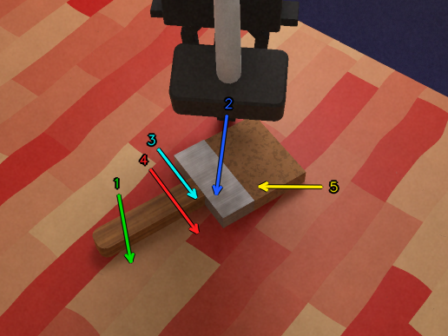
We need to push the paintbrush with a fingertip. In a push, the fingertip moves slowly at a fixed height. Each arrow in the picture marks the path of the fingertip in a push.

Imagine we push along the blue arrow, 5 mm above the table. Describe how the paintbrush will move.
It slides, and turns clockwise by about 20° (seen from above).
